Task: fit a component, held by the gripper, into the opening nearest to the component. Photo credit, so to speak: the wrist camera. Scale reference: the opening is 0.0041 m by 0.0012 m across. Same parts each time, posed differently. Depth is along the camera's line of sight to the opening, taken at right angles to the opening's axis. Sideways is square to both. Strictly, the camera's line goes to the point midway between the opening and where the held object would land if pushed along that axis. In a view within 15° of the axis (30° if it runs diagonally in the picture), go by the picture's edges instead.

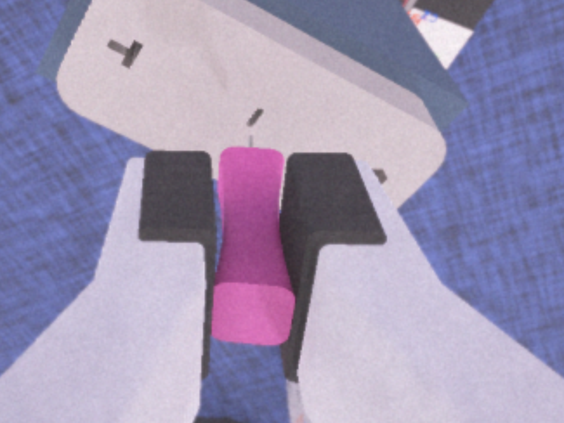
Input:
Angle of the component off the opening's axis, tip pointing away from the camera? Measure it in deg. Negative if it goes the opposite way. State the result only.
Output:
-1
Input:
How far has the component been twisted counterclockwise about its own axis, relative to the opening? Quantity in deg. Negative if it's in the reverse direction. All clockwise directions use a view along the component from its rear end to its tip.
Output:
28
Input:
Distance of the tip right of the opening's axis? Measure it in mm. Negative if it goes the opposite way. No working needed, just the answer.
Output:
-1.2
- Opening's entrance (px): [255, 117]

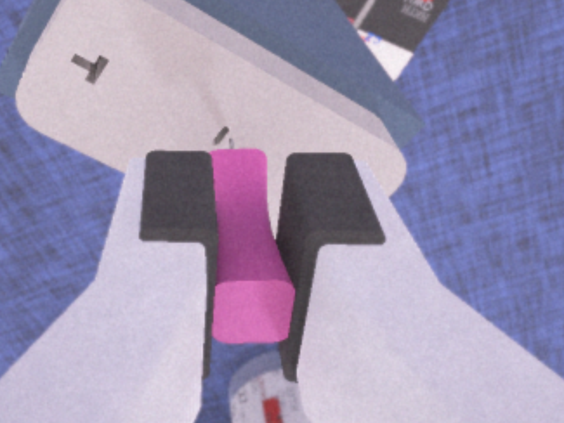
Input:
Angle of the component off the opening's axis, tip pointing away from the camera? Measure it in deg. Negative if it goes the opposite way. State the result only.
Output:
0
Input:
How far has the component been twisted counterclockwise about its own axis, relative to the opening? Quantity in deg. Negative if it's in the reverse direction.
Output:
35
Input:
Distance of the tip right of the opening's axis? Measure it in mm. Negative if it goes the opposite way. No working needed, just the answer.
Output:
1.3
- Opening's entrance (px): [220, 136]

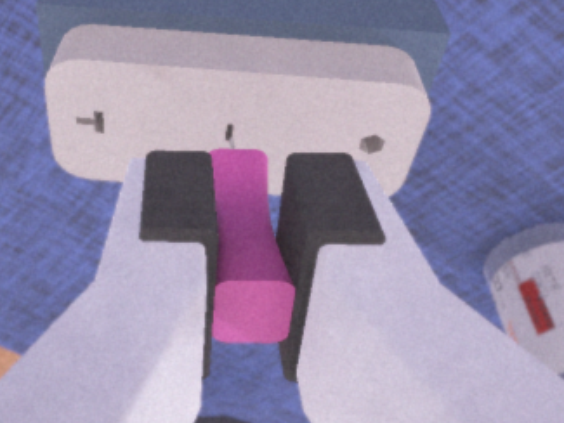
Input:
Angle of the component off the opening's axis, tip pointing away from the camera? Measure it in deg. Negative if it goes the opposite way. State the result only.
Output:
8
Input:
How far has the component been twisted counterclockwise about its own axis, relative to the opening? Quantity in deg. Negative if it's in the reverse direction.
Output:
2
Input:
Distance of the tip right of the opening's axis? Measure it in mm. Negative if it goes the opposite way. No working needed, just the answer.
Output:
0.4
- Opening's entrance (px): [229, 132]

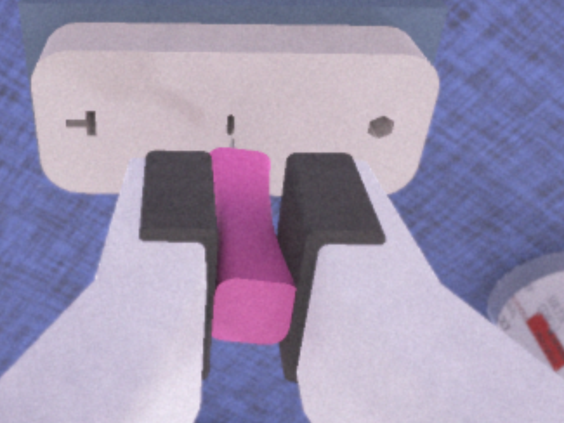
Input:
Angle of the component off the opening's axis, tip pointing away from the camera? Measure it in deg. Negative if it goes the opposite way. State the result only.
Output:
0
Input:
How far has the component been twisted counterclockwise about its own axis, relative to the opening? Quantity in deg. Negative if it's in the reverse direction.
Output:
-8
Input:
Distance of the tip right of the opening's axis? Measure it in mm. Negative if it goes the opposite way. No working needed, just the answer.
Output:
-0.4
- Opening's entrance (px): [230, 125]

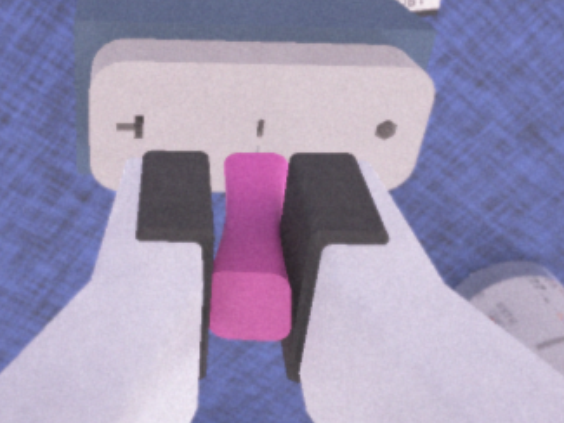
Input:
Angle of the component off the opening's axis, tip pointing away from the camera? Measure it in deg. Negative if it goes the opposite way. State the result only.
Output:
6
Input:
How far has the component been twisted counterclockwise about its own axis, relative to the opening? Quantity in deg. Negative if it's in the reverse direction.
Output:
8
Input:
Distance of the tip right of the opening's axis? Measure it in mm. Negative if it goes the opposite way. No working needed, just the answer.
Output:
-2.0
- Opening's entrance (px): [260, 128]

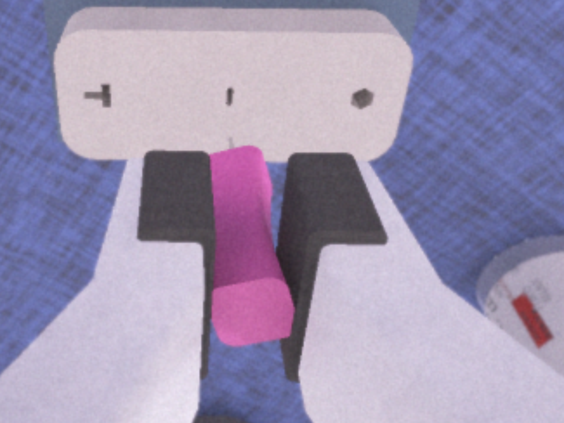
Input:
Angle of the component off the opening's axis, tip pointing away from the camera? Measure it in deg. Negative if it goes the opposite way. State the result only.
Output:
0
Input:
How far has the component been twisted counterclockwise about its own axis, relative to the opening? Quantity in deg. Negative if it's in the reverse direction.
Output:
17
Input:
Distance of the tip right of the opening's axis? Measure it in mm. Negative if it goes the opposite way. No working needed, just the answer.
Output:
-0.6
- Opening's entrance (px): [229, 97]

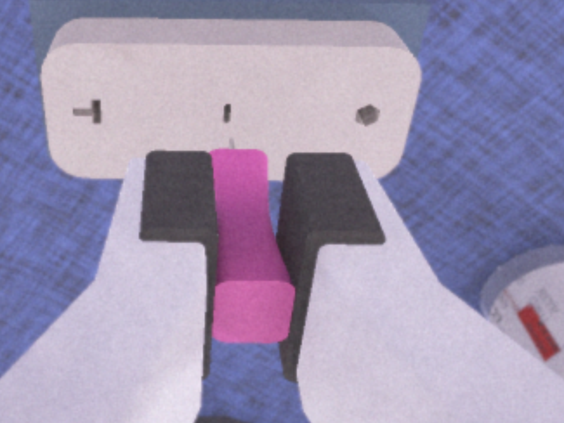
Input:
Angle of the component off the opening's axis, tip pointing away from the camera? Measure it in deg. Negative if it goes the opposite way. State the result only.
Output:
0
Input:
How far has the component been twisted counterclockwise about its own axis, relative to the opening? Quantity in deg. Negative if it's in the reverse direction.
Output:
0
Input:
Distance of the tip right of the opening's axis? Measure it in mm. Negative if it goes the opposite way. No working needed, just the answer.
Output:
0.0
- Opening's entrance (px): [226, 113]
